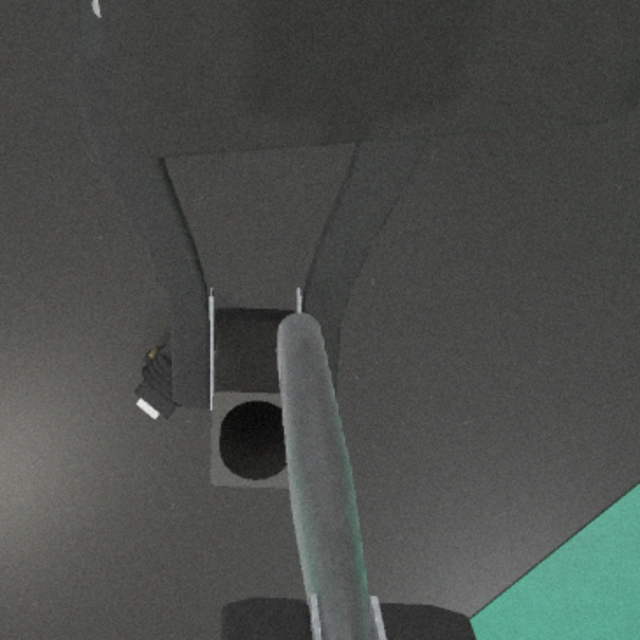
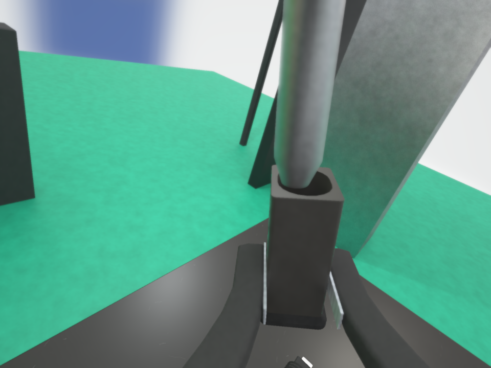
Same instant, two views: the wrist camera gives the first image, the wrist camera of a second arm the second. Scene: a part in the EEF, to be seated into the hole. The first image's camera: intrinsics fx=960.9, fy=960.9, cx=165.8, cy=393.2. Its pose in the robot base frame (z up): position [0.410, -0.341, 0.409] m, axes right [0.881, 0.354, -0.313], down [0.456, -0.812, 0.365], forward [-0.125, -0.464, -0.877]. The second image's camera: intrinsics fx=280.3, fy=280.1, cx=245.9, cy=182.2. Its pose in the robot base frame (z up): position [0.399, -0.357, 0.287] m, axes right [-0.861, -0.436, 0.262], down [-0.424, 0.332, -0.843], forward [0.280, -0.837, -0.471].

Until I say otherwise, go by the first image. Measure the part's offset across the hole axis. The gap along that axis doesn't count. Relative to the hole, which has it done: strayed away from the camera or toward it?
toward

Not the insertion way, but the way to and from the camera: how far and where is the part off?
24 mm too close to the camera
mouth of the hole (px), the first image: (256, 441)
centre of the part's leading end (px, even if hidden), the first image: (297, 332)
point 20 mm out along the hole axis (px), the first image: (258, 499)
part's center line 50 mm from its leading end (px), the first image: (322, 500)
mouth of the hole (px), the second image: (304, 180)
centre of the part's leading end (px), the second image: (294, 179)
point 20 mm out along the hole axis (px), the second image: (314, 96)
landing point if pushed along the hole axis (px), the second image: (287, 243)
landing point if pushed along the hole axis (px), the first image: (293, 307)
